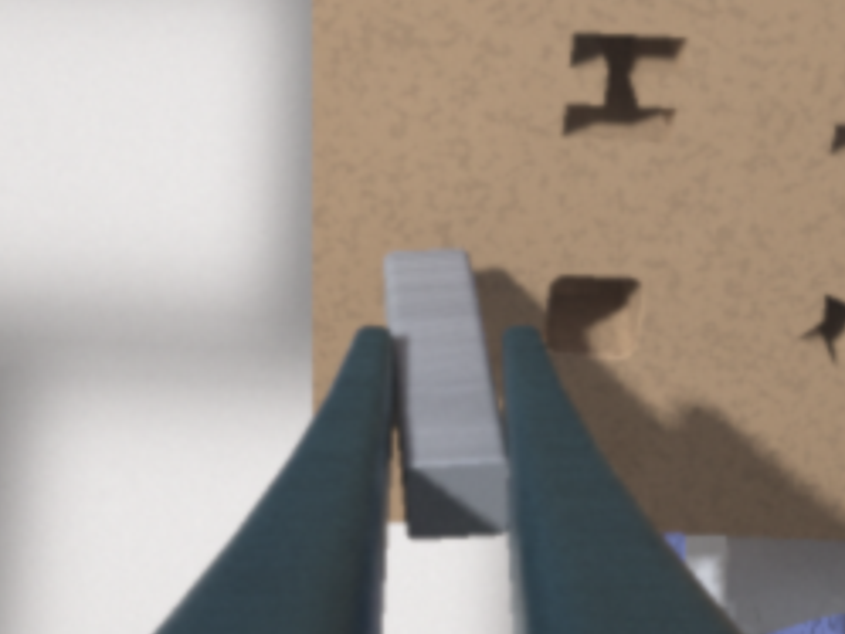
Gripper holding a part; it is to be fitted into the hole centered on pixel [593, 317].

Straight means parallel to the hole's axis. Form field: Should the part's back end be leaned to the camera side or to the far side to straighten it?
The back end should be leaned 3° to the camera side.
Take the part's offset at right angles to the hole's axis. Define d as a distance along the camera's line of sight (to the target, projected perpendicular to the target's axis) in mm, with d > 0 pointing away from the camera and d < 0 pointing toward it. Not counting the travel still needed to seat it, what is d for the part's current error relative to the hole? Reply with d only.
-9.8
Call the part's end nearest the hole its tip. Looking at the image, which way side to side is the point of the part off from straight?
Left
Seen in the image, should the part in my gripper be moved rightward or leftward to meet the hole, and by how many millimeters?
Rightward, 20.3 mm
